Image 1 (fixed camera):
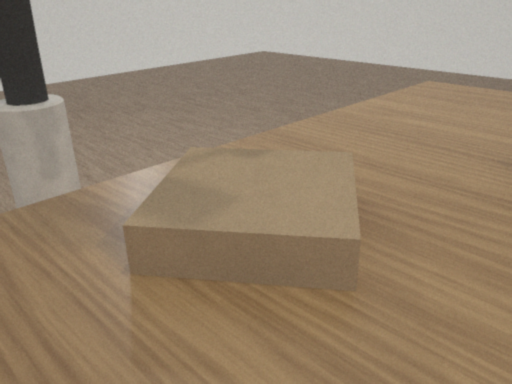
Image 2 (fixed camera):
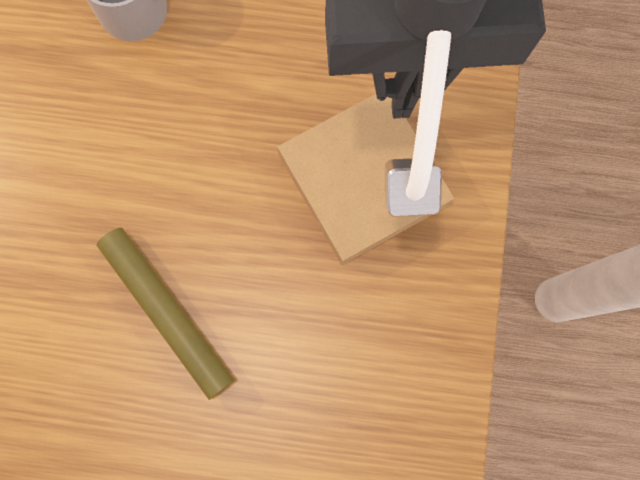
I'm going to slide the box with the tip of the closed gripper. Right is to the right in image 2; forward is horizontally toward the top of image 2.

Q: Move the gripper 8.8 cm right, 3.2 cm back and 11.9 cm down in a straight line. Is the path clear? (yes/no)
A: yes
